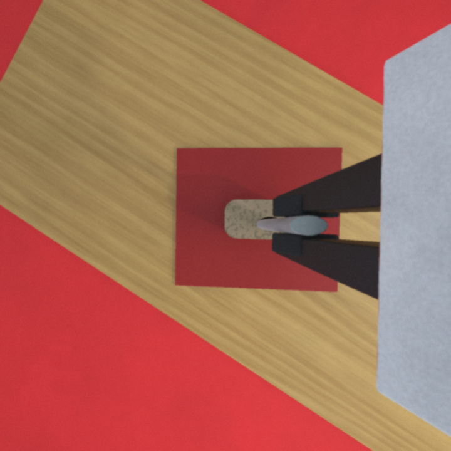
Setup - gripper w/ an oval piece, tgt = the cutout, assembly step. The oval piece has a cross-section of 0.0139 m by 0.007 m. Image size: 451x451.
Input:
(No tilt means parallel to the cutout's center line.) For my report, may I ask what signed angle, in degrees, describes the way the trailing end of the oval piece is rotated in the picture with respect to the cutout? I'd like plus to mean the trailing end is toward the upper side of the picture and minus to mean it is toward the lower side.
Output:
+2°
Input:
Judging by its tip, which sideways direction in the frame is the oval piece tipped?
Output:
Left
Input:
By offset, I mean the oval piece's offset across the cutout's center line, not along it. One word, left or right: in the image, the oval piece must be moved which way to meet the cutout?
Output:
right
